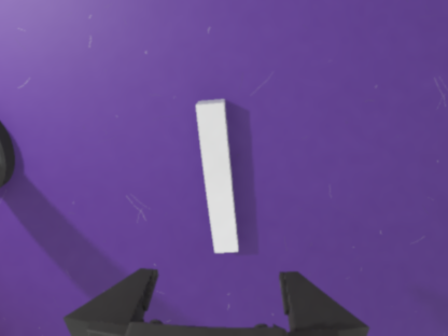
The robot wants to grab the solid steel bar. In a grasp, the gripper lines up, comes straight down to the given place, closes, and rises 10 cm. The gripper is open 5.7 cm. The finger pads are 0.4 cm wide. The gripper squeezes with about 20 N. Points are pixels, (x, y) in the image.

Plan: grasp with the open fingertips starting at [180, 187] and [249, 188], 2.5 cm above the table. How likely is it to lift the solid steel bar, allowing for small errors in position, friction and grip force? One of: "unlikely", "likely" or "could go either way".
unlikely
